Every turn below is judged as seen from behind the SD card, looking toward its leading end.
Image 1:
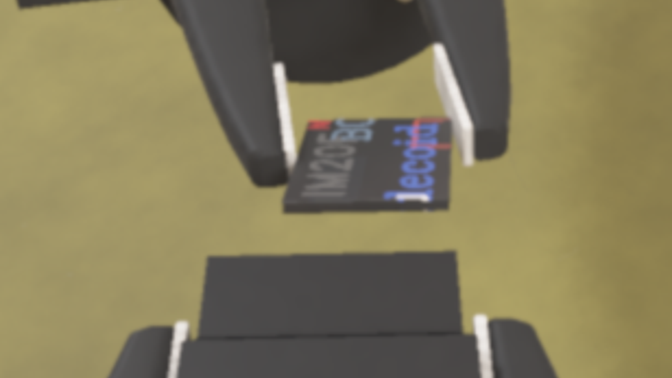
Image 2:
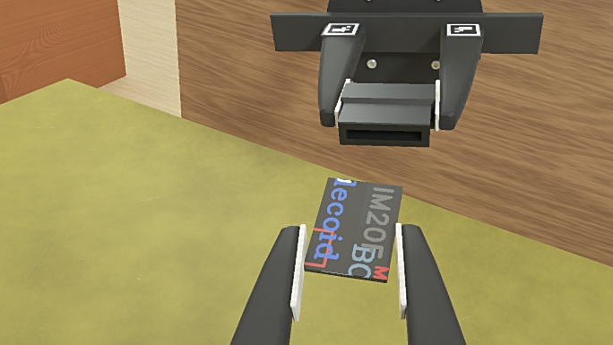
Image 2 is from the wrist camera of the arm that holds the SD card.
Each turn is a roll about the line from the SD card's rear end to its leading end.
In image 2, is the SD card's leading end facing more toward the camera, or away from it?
Away
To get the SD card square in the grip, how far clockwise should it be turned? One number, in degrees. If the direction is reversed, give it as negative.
2
